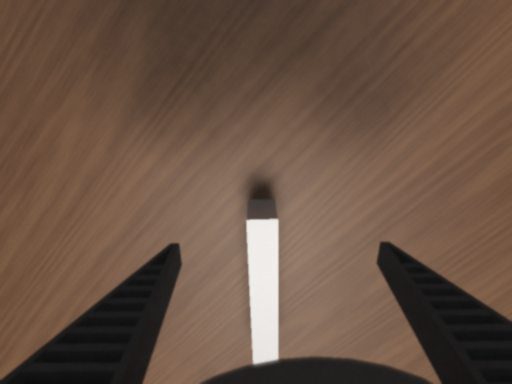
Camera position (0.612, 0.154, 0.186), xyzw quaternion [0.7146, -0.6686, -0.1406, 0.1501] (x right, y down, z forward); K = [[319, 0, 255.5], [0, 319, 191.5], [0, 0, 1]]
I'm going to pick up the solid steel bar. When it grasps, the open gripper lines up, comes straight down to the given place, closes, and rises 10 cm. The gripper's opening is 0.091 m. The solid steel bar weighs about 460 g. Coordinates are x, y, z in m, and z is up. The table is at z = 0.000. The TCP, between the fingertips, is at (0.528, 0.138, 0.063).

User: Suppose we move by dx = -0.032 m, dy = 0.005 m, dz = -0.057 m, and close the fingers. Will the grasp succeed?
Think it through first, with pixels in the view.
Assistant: Open fingertips: (192, 244) and (329, 243)
Their height above the table: 0.006 m
Way in: clear.
The fingers overlap it by 0.021 m from their tips.
Width at the pads: 0.017 m
Once gripped, the pads press on it head-on.
Weight: about 460 g
Center of mass: (263, 289), 0.032 m horizontally from the middle of where it's gripped
The pads can hold that.
Answer: Yes

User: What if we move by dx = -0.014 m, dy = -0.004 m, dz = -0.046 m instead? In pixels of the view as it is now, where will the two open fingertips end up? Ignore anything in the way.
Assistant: (204, 229) and (352, 228)

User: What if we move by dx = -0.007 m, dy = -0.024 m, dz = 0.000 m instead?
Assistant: (231, 270) and (424, 268)
